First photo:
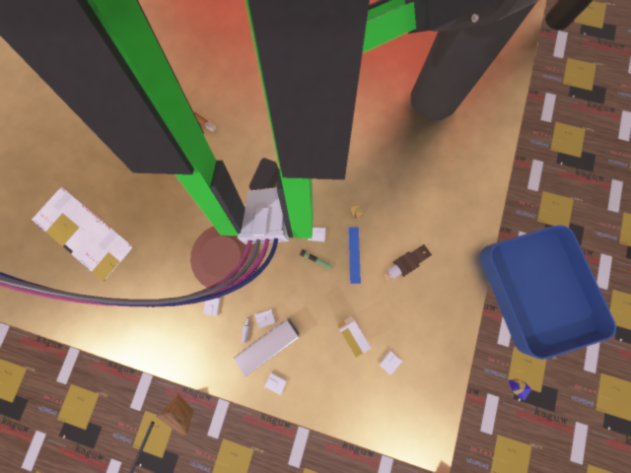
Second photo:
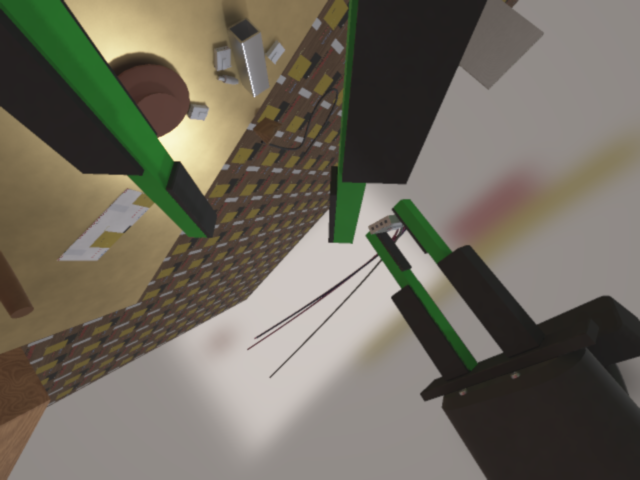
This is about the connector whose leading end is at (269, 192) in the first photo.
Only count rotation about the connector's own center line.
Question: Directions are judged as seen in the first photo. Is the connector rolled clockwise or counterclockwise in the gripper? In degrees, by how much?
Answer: Counterclockwise, 15°
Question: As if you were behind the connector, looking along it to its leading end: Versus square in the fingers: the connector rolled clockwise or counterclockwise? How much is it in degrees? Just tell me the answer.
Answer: Counterclockwise, 15°
